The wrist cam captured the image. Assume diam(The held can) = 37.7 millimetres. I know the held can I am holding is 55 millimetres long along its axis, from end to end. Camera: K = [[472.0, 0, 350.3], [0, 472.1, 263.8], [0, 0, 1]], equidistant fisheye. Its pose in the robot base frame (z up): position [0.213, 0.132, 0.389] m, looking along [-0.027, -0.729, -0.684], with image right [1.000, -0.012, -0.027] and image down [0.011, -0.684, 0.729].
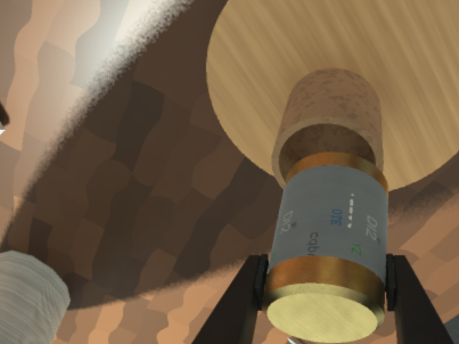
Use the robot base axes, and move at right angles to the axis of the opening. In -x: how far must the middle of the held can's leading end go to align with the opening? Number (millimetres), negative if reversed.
5.0
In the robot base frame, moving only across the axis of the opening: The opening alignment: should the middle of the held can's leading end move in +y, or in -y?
-y
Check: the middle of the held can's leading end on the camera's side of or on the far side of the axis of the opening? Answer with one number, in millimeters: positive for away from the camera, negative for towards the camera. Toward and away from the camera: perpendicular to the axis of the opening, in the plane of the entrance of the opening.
-3.6
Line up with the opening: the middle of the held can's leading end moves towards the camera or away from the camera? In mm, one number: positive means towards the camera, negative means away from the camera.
-3.6
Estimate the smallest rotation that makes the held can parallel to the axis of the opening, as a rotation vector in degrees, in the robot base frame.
[-10, 3, 0]
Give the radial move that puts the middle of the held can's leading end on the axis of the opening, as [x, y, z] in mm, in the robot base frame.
[-5.0, -3.0, 0.0]
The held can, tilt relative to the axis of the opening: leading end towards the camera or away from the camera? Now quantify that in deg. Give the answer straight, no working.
towards, 10°
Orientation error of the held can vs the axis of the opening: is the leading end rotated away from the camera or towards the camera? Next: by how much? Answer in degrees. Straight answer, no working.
towards, 10°
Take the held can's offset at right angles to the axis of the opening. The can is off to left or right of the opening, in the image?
Right
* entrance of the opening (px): [327, 165]
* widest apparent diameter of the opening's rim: 97 px
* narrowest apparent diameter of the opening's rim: 79 px
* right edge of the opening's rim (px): [375, 170]
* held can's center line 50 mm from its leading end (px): [323, 305]
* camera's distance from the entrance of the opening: 19.0 cm
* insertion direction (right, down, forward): [0.03, -0.73, 0.68]
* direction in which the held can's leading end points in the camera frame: [0.07, -0.84, 0.54]
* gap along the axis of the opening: 16.9 mm
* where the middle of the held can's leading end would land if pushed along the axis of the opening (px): [339, 159]
